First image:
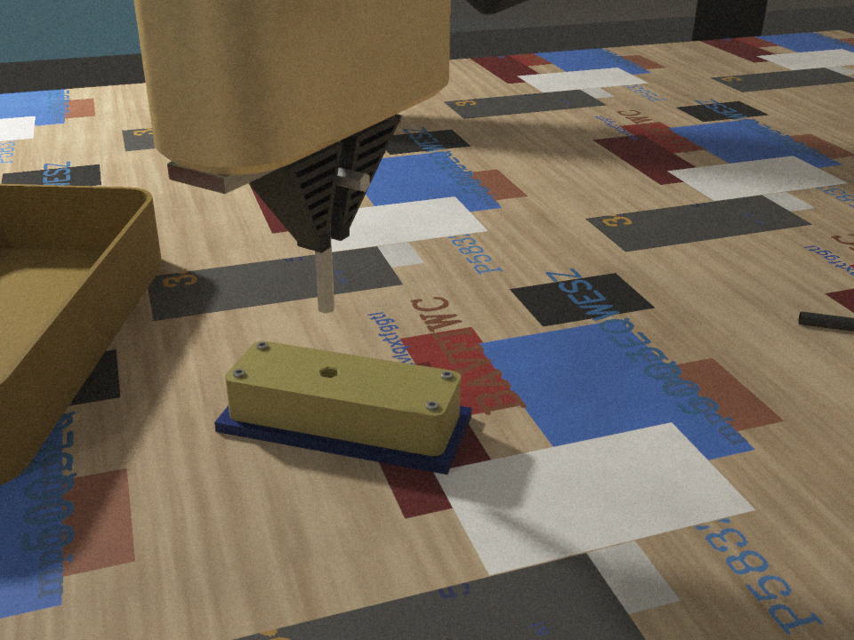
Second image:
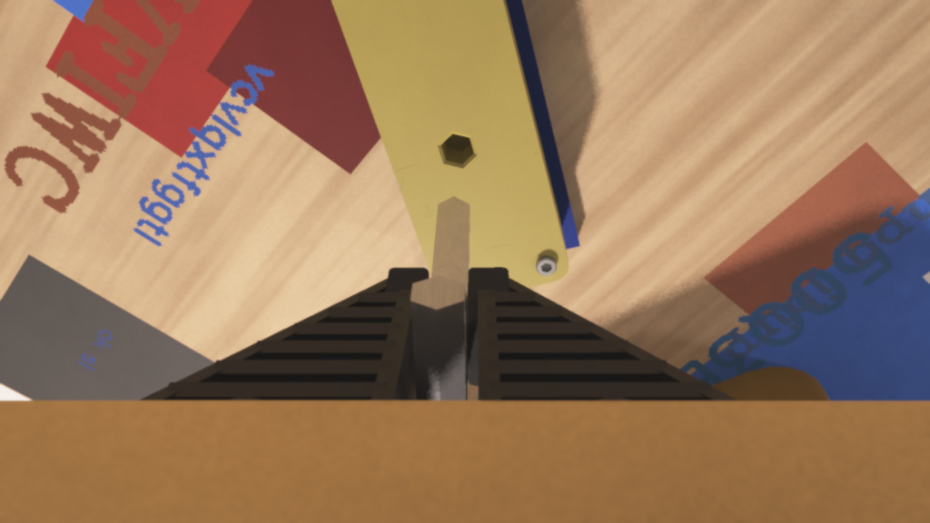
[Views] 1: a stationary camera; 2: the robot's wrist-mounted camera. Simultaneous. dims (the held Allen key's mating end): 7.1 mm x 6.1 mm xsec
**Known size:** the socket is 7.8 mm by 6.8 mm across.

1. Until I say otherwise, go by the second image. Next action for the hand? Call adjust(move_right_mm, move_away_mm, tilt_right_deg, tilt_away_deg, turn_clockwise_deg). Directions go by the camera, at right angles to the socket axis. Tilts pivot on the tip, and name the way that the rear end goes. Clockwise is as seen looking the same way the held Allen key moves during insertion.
adjust(0.0, 0.0, 0, 0, -15)
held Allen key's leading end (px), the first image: (326, 309)
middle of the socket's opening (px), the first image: (329, 372)
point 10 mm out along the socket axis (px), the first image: (328, 351)
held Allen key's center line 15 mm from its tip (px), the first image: (324, 276)
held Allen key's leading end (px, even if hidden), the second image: (454, 211)
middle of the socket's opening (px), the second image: (457, 150)
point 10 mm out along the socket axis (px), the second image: (456, 168)
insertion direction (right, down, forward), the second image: [0.02, -0.52, 0.85]
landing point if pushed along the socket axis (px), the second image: (457, 150)
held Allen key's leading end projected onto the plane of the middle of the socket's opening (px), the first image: (329, 372)

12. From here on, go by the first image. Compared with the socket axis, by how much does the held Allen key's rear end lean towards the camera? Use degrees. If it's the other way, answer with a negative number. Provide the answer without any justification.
0

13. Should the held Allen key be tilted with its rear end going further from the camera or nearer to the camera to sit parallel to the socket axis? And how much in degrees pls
0°
